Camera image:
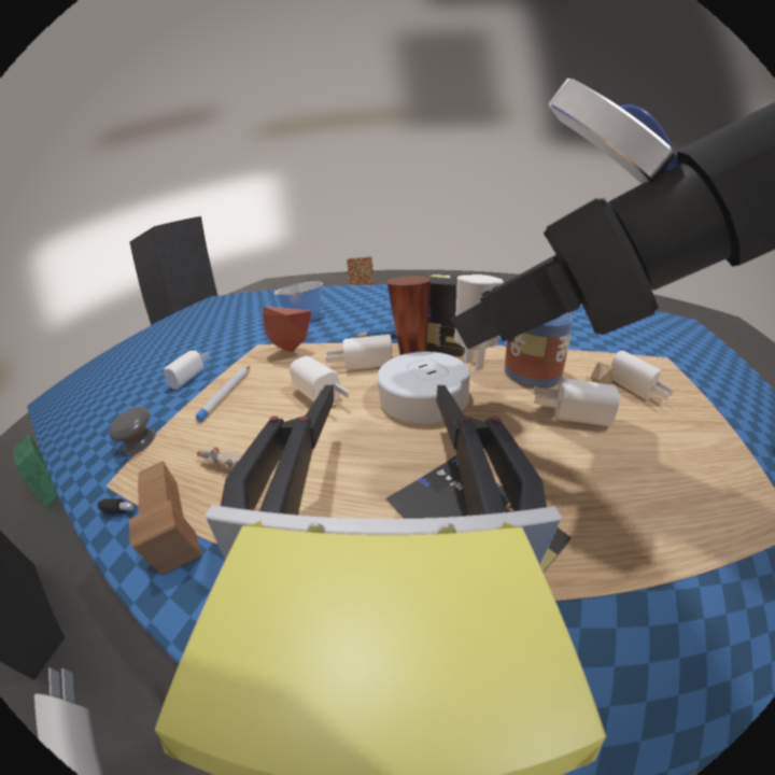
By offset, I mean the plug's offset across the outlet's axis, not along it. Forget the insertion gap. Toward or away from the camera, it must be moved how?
Away from the camera
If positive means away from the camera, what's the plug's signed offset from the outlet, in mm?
-11.3 mm
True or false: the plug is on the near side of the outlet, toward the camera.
True
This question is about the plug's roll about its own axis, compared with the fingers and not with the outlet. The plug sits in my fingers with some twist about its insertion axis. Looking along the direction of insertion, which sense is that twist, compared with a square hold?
Clockwise
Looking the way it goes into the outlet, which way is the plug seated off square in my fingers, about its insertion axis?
Clockwise
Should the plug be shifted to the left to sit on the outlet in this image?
Yes
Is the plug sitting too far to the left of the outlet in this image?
No
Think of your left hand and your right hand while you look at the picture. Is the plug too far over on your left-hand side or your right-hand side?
It's too far over on the right-hand side.
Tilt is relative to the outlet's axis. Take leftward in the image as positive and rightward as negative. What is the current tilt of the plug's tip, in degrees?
3°
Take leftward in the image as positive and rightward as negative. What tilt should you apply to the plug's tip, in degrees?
-3°
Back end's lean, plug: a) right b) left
a
